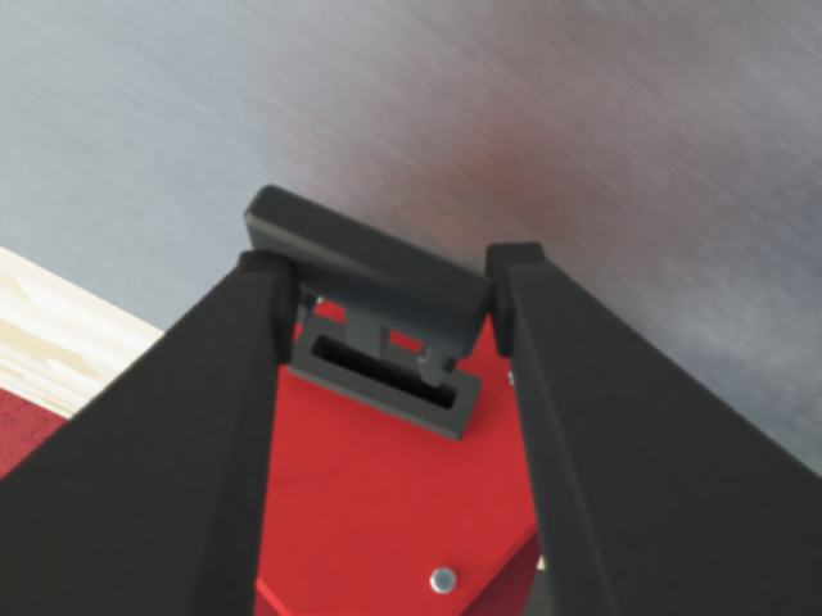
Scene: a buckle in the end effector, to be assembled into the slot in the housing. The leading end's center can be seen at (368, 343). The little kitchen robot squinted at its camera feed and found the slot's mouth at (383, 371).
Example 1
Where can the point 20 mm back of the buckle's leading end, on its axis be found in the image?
(368, 290)
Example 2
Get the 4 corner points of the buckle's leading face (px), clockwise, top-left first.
(300, 300), (448, 366), (438, 388), (289, 320)
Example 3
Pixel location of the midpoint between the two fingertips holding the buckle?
(391, 269)
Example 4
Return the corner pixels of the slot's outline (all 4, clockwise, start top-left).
(319, 333), (459, 388), (450, 411), (308, 354)
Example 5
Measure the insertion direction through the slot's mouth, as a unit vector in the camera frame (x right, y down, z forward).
[-0.01, 0.39, 0.92]
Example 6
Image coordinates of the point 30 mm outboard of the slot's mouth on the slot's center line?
(380, 316)
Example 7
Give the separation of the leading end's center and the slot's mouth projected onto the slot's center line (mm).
30.5
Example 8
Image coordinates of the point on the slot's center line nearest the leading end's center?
(380, 315)
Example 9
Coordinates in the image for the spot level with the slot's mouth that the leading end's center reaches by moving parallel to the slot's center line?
(373, 395)
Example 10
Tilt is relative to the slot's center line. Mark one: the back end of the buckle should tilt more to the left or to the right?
left
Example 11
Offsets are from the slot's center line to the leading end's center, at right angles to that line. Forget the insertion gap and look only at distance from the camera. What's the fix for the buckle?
Move it away from the camera.
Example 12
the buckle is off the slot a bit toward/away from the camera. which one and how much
toward, 5.0 mm
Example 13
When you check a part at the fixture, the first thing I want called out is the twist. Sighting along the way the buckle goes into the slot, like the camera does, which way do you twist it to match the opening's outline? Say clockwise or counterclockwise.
counterclockwise
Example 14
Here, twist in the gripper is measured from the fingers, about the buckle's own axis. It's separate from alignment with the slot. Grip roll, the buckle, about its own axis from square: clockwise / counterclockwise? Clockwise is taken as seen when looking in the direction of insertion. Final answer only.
clockwise
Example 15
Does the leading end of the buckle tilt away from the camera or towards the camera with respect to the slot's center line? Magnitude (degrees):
1.8° towards
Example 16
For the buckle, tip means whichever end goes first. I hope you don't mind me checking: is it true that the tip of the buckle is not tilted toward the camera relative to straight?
No
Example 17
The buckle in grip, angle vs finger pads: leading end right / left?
left
